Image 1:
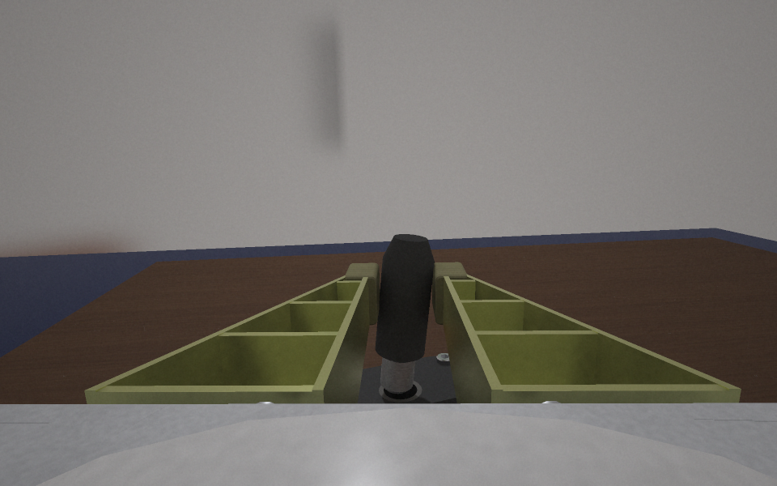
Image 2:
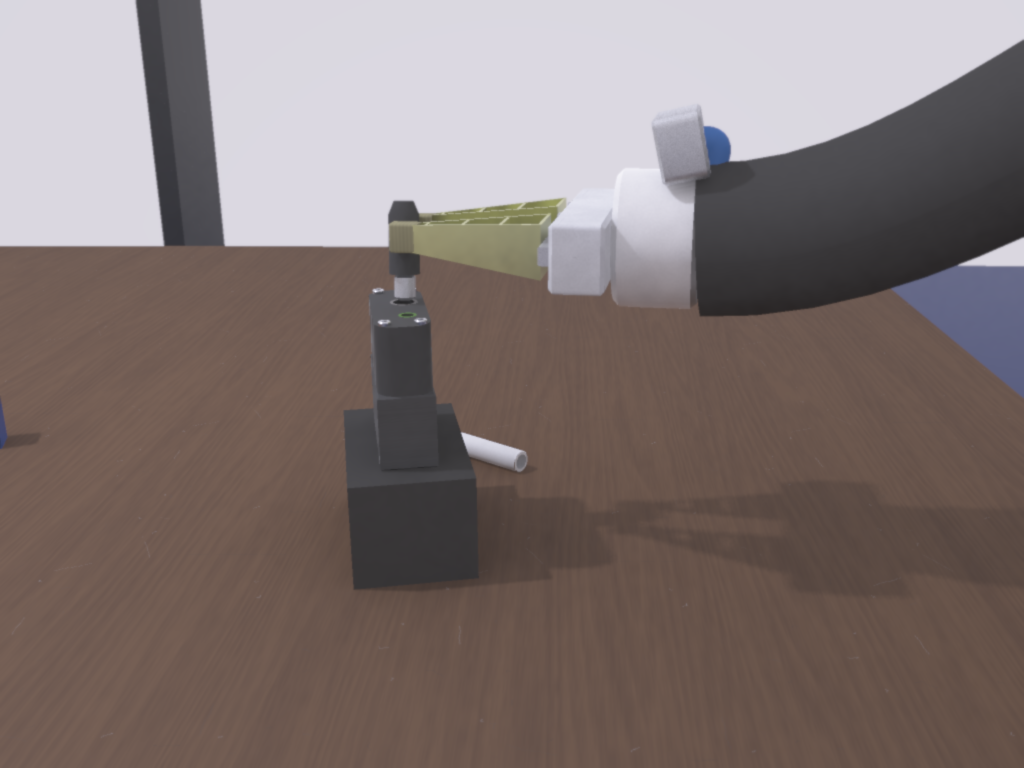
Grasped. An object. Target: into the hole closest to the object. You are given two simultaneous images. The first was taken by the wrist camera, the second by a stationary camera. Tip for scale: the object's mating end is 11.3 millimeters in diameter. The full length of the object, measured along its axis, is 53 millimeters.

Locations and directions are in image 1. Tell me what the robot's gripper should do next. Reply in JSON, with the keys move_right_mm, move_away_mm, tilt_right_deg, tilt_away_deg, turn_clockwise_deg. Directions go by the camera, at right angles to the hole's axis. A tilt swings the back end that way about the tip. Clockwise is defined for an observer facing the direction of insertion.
{"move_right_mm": 1.4, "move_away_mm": 1.3, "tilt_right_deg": -6, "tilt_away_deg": 0, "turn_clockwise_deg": 0}
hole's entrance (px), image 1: (400, 389)
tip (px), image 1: (396, 387)
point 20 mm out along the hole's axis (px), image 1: (399, 336)
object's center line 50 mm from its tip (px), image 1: (409, 246)
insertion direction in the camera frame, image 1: [0.02, 0.98, 0.22]
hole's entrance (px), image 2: (403, 302)
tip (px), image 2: (405, 299)
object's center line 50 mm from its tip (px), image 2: (403, 206)
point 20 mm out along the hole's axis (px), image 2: (402, 265)
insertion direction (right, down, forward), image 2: [0.01, 0.95, 0.32]
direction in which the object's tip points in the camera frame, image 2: [-0.01, 0.98, 0.22]
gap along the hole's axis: 1.8 mm
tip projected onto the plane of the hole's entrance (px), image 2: (405, 302)
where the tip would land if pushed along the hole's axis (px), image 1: (396, 392)
